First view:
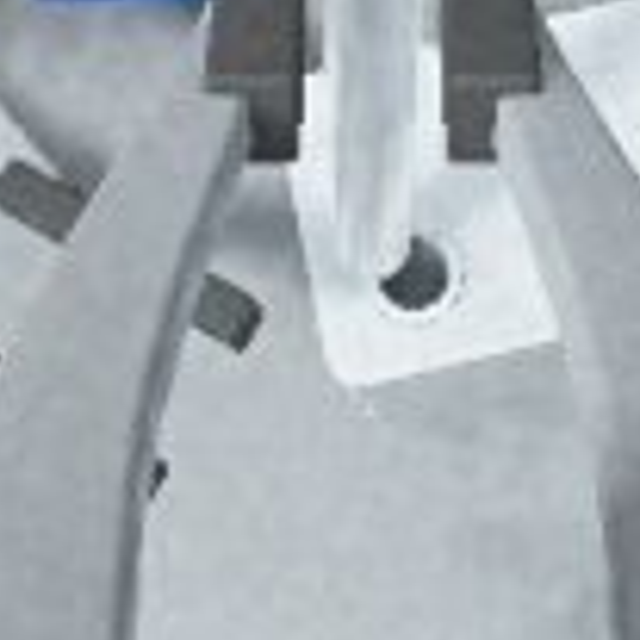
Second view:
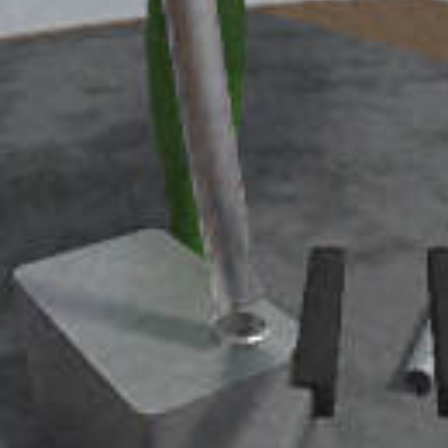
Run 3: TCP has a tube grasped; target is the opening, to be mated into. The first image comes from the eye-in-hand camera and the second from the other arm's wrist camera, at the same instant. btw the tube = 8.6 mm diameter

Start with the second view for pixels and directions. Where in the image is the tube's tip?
(237, 301)
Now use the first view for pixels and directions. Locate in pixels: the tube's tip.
(372, 243)
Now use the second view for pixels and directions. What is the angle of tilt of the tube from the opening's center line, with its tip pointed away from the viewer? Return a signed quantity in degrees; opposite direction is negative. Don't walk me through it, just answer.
-2.8
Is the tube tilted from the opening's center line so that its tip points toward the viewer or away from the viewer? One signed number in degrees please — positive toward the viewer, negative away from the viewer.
2.8
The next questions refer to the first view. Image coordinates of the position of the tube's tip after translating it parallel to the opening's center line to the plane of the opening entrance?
(378, 255)
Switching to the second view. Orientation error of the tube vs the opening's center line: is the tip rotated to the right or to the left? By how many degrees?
right, 8.3°
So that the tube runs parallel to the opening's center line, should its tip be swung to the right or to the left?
left
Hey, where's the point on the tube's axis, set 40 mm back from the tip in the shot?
(202, 88)
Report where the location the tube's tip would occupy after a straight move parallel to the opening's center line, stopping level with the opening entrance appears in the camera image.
(238, 337)
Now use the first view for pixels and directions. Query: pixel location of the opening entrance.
(413, 273)
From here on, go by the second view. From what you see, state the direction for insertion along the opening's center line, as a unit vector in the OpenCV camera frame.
[-0.07, 0.88, 0.48]
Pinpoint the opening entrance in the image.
(241, 323)
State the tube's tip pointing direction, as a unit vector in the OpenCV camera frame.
[0.08, 0.89, 0.46]
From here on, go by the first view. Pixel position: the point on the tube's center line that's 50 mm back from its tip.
(372, 79)
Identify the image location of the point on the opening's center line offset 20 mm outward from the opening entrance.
(400, 241)
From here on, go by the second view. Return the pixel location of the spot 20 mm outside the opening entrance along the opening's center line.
(239, 229)
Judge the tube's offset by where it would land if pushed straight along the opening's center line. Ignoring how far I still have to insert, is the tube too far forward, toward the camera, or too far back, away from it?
It's too far forward.
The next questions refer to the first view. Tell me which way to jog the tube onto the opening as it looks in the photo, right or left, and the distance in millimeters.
Right, 4.4 millimeters
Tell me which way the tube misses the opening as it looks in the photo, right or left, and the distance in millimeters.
Left, 4.4 millimeters
